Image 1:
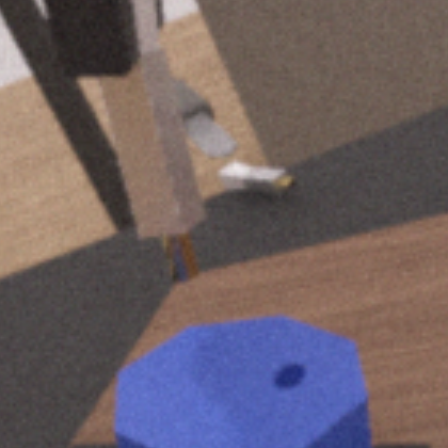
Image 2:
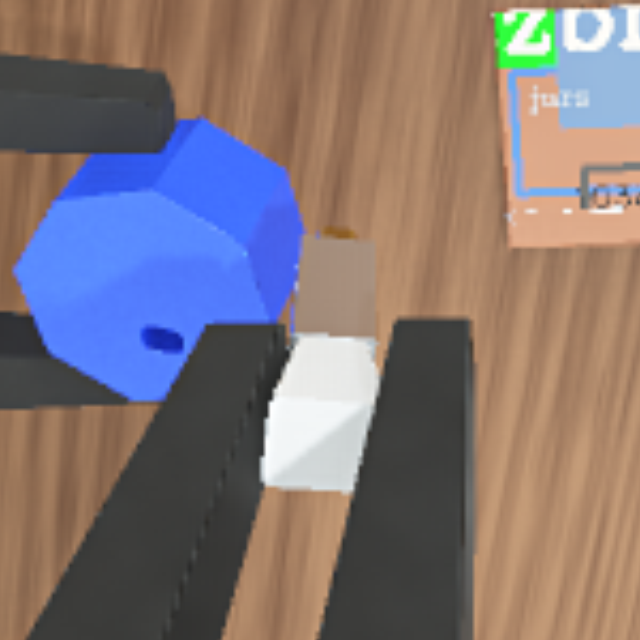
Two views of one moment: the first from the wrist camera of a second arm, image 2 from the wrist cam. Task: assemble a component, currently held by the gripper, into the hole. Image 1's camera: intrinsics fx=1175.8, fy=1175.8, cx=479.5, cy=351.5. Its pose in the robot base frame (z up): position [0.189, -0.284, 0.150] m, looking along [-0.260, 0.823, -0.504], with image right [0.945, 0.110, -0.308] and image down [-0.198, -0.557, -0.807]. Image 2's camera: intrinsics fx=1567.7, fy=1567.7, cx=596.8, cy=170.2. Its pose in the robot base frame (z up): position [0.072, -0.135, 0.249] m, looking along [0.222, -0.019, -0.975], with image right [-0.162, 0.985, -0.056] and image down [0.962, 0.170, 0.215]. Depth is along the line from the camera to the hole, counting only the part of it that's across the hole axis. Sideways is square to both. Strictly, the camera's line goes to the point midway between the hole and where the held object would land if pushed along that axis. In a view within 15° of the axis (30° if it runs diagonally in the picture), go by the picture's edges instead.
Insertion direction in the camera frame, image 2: [0.10, -0.49, 0.87]
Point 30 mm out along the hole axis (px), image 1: (255, 116)
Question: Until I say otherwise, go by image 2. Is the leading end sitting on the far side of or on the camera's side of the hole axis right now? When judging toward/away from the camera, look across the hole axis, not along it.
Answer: Camera's side
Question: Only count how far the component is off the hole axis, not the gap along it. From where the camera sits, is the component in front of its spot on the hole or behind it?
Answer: in front
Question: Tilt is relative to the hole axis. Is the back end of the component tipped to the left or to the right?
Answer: right
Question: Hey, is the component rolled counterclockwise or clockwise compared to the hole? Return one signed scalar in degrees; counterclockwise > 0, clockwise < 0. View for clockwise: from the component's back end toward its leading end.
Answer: 2.3
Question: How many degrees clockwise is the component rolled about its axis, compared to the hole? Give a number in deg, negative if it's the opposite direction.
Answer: -2.3
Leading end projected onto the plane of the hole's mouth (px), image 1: (187, 282)
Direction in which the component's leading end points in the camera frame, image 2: [-0.13, -0.37, 0.92]
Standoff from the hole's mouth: 0.6 mm
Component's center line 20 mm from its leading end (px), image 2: (332, 328)
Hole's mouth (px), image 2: (161, 340)
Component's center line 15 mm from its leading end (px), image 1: (156, 158)
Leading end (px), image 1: (186, 278)
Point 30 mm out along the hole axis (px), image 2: (49, 531)
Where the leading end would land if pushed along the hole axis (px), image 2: (338, 234)
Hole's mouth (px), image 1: (289, 375)
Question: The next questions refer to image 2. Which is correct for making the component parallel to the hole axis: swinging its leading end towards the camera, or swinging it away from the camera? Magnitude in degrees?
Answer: 13.3 degrees towards
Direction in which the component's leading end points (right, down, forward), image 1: [0.16, 0.92, 0.35]
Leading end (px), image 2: (337, 238)
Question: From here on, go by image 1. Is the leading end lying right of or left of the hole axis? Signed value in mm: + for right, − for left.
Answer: -9.8
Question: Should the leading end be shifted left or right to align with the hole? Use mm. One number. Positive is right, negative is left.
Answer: 9.8
